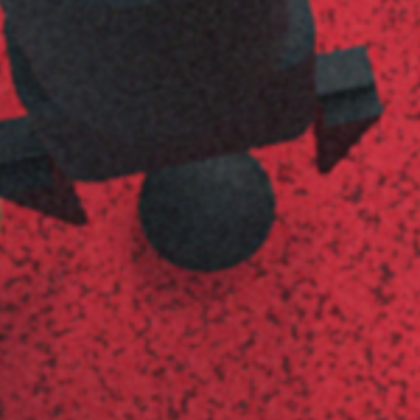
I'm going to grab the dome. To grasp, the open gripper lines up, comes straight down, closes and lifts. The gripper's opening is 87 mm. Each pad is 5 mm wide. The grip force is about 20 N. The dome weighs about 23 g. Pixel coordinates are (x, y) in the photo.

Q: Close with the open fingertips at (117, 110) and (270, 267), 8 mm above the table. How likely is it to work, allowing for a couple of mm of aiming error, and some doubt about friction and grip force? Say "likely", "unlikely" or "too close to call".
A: likely
